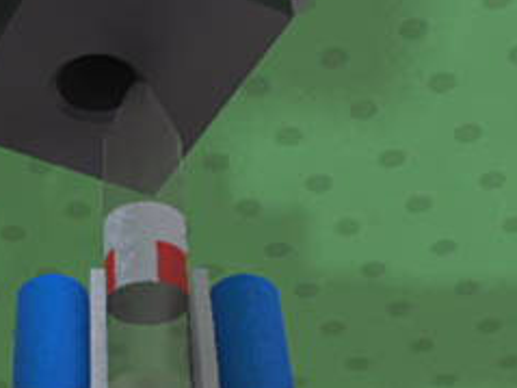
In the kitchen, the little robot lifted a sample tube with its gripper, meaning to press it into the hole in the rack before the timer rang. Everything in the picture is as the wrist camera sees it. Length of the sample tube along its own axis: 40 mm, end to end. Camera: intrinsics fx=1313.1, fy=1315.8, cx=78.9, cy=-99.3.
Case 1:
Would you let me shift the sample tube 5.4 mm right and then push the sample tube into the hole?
No. That move goes the wrong way. Swing the sample tube's rear end 6° to the near side, pivoting on its tip. Shift the sample tube 5.4 mm left. Then slide it straight in.
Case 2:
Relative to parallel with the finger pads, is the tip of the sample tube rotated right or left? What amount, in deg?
0°
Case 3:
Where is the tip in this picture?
(140, 88)
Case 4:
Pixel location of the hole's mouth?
(97, 89)
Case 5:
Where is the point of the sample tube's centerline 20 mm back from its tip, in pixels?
(144, 224)
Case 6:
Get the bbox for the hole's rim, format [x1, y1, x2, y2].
[56, 59, 137, 117]
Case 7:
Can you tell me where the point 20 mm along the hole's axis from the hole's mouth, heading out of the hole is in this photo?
(98, 214)
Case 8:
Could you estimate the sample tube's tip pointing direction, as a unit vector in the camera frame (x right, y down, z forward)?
[0.01, -0.69, 0.73]
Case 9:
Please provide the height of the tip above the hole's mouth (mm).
0.3
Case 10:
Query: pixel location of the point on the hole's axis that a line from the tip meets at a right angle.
(97, 90)
